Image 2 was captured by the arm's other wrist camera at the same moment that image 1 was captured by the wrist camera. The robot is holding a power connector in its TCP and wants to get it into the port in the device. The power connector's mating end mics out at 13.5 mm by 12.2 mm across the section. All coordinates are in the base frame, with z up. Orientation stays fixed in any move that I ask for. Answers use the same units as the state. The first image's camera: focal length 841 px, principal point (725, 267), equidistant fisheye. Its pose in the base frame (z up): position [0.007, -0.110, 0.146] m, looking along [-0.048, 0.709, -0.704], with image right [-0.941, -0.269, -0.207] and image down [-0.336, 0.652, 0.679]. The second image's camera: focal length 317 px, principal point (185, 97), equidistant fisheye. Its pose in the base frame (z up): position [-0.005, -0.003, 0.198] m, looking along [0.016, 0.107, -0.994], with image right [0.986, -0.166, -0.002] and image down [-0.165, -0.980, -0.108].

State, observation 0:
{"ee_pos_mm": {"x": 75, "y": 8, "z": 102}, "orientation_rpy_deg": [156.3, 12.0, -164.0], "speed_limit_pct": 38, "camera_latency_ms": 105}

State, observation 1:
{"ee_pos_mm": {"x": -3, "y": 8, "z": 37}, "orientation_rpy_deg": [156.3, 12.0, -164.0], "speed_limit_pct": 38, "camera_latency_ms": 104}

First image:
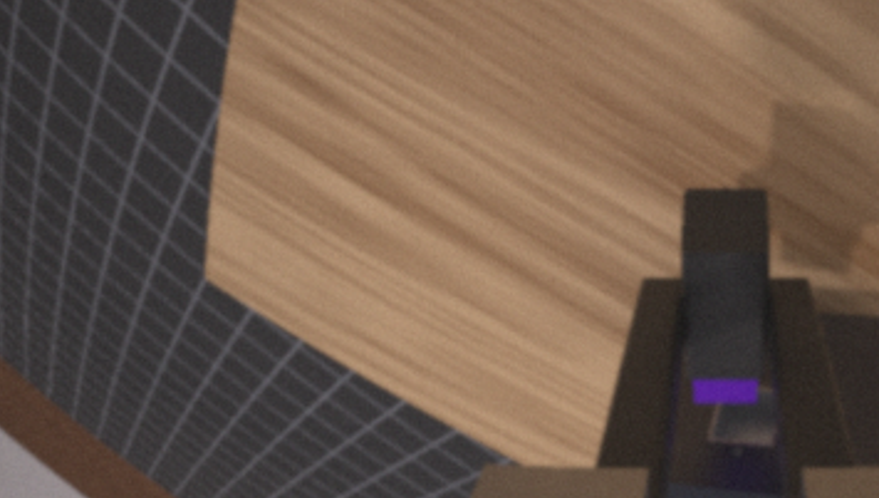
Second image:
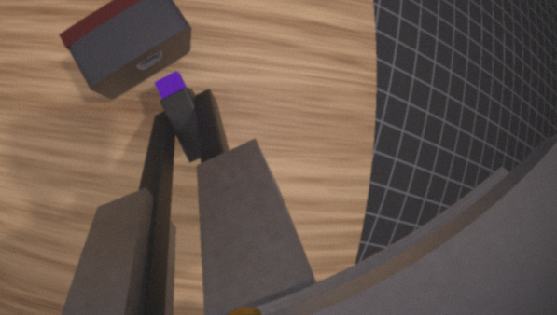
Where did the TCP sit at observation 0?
{"x": 75, "y": 8, "z": 102}
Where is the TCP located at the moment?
{"x": -3, "y": 8, "z": 37}
